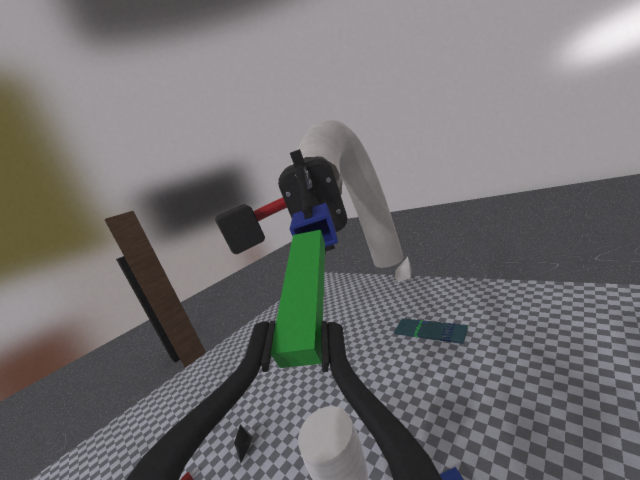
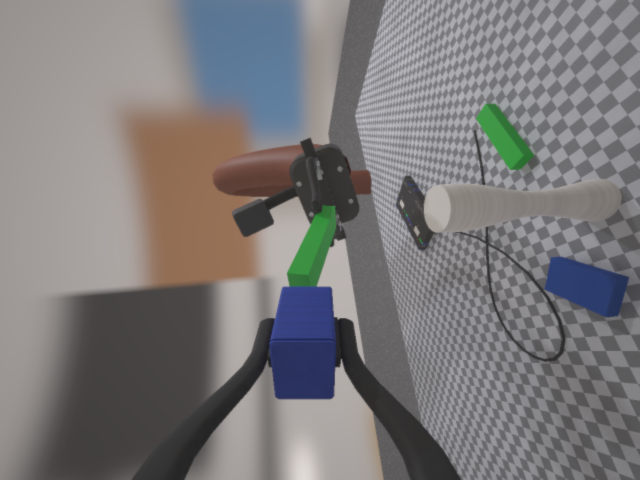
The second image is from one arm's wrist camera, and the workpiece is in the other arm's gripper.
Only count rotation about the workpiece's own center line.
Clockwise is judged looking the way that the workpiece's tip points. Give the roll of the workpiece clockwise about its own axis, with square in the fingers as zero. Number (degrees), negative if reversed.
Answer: -16
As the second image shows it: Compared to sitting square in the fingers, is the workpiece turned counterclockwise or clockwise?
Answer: Clockwise
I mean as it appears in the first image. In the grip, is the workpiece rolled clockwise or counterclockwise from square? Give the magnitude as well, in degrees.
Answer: 16° counterclockwise
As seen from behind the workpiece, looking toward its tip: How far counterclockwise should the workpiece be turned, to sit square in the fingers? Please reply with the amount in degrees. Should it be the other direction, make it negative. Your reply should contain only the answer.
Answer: -16
